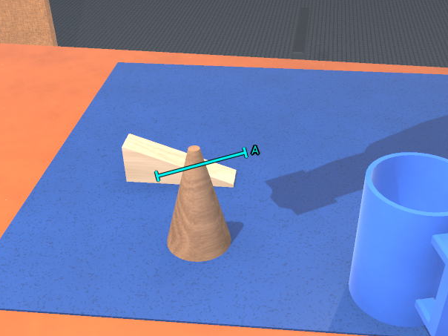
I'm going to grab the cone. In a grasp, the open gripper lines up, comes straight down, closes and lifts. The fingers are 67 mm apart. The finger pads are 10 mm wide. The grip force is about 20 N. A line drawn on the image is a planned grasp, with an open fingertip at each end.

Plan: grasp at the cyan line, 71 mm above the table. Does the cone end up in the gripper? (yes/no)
yes
